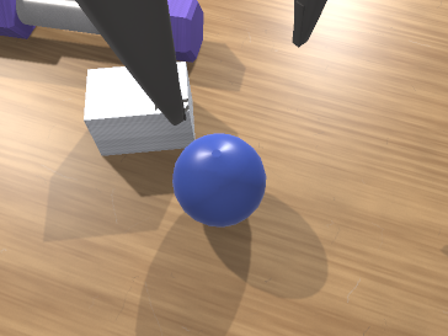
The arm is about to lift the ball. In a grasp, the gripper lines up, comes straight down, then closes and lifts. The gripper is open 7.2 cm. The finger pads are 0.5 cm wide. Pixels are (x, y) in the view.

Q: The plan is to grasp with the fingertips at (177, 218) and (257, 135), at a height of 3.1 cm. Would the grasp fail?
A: No
